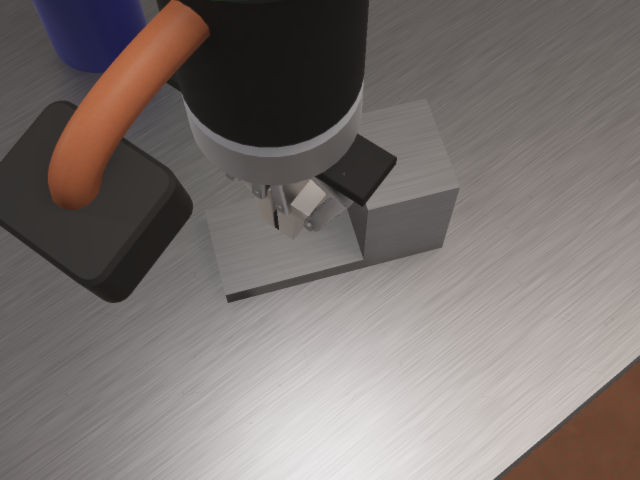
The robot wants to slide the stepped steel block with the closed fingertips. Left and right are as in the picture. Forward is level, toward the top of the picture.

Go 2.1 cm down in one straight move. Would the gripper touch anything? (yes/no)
no
